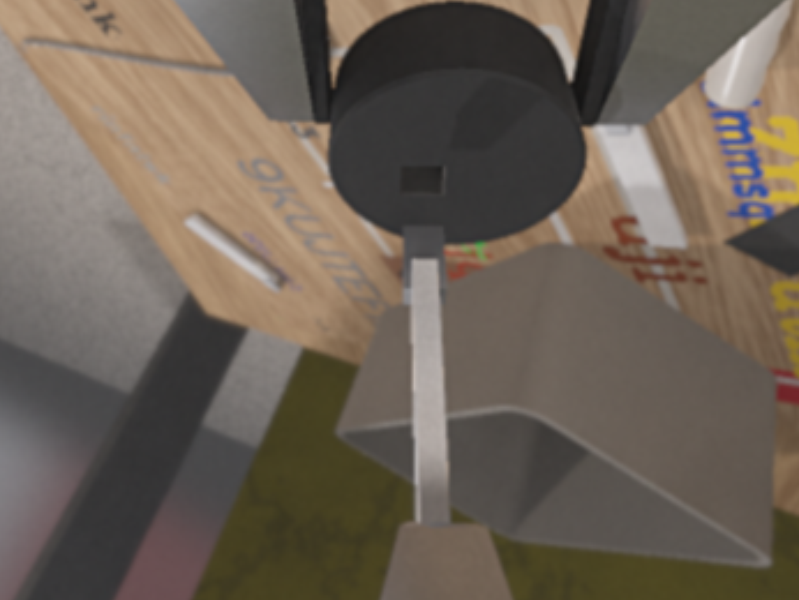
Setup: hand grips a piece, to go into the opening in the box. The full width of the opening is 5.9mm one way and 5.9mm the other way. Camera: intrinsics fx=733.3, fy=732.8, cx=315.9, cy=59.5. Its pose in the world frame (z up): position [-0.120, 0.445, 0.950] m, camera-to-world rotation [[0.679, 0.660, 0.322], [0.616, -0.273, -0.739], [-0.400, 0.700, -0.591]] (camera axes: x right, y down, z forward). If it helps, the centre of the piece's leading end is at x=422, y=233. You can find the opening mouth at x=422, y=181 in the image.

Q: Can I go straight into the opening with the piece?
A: No. Swing the piece's rear end 11 degrees toward the camera, pivoting on its tip. Move the piece 2.8 mm toward the camera. Then slide it straight in.

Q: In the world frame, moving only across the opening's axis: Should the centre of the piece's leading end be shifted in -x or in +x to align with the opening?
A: -x

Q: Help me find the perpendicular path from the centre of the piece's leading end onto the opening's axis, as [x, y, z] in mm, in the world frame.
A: [-2.0, 1.9, -0.4]

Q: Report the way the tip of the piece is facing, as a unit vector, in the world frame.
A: [-0.27, -0.22, -0.94]

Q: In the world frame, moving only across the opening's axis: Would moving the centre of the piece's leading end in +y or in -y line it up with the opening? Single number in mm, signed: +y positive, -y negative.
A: 1.9
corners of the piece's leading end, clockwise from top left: x=402, y=224, x=443, y=225, x=441, y=242, x=402, y=242
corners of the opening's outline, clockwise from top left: x=402, y=167, x=443, y=167, x=441, y=195, x=401, y=194
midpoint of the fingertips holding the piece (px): x=449, y=590
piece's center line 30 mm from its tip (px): x=431, y=473
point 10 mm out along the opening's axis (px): x=424, y=237
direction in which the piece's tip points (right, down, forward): [0.06, -0.78, 0.63]
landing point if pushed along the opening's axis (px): x=421, y=193
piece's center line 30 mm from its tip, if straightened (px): x=430, y=456
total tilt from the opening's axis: 11 degrees
